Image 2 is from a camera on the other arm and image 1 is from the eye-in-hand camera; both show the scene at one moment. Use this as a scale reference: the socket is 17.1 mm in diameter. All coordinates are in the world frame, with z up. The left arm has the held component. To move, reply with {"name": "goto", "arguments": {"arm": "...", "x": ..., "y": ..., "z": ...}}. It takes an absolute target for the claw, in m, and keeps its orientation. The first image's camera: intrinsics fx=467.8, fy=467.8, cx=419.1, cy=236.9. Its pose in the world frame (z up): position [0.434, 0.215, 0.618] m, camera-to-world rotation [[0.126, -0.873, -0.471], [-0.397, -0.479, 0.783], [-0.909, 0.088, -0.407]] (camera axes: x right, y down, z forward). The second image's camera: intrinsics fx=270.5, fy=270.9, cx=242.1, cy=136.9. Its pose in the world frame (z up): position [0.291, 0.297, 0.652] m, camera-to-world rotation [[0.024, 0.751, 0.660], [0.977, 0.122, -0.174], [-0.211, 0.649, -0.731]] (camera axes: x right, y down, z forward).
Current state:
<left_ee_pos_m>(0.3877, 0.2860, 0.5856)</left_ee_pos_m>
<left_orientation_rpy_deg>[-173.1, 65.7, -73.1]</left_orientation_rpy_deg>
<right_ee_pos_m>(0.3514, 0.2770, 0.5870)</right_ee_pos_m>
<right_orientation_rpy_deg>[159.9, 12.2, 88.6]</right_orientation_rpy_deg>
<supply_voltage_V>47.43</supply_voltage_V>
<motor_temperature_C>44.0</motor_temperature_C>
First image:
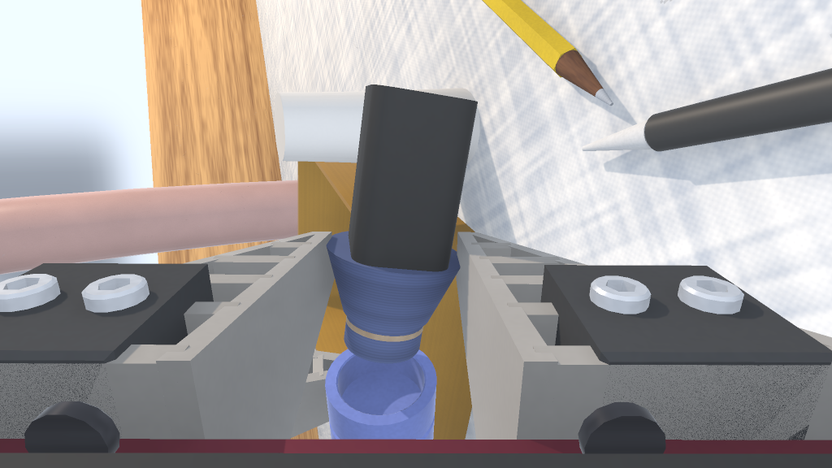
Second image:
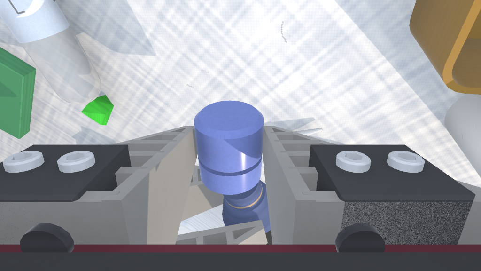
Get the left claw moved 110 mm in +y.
{"name": "goto", "arguments": {"arm": "left", "x": 0.3877, "y": 0.3960, "z": 0.5856}}
